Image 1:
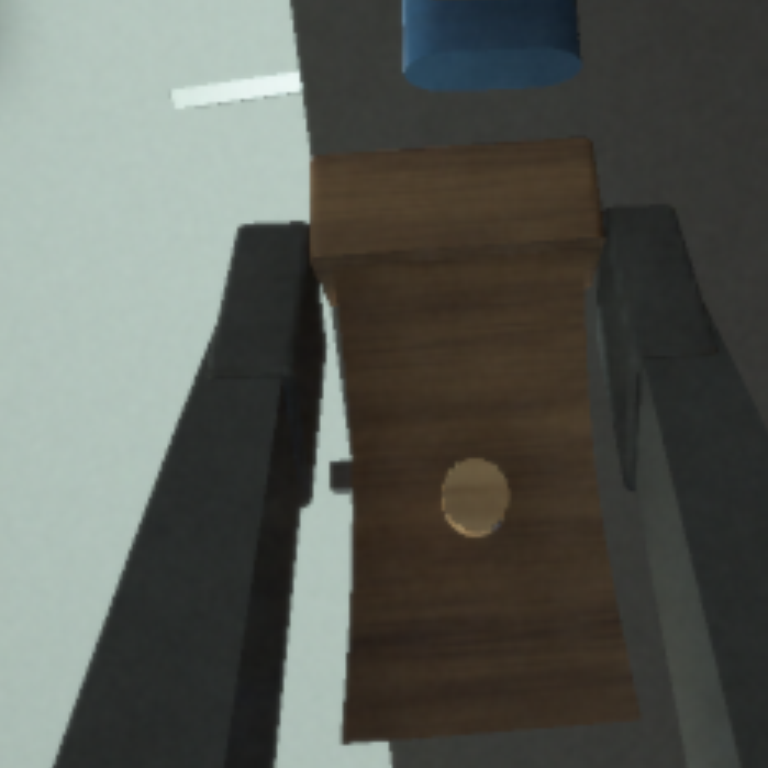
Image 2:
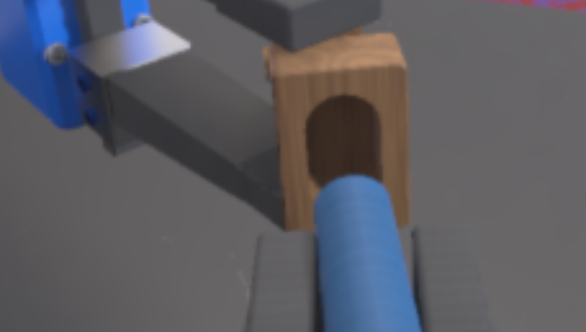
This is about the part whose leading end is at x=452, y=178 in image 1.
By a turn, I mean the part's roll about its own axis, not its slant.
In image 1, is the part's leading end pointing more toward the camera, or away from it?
away

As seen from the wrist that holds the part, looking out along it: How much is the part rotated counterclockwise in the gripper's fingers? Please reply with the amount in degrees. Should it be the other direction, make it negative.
0
